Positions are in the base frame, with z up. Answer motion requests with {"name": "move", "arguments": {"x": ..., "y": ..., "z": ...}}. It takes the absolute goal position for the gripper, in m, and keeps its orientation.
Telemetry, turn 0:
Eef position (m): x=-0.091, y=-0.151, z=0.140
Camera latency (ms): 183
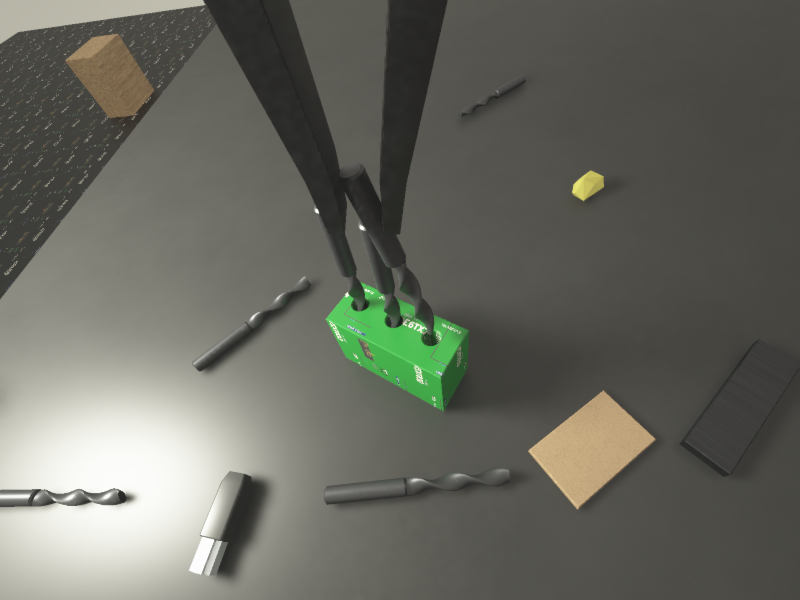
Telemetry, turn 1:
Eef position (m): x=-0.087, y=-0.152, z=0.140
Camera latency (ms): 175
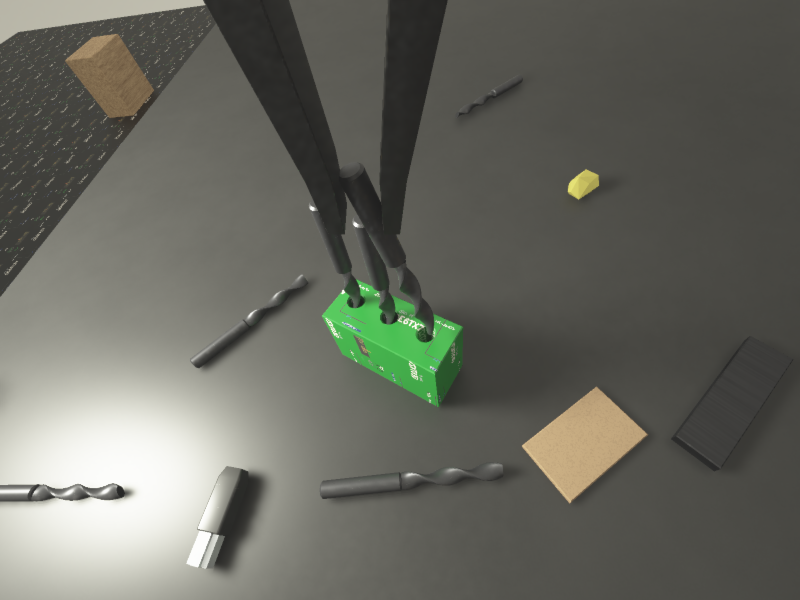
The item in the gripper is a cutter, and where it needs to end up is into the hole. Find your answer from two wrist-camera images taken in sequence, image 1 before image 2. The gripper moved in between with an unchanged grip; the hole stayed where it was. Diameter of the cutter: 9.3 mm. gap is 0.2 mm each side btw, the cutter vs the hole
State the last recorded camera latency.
175 ms

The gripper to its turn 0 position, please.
{"name": "move", "arguments": {"x": -0.091, "y": -0.151, "z": 0.140}}

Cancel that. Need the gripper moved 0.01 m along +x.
{"name": "move", "arguments": {"x": -0.077, "y": -0.152, "z": 0.140}}
